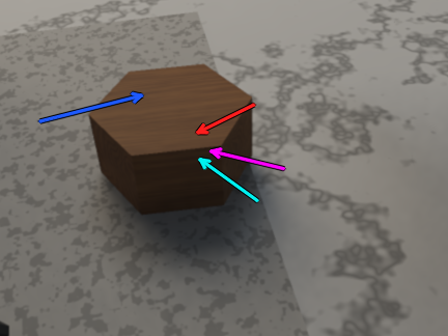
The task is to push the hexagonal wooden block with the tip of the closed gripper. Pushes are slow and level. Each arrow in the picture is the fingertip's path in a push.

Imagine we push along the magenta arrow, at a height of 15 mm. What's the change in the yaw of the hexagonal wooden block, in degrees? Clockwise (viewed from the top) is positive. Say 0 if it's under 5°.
0
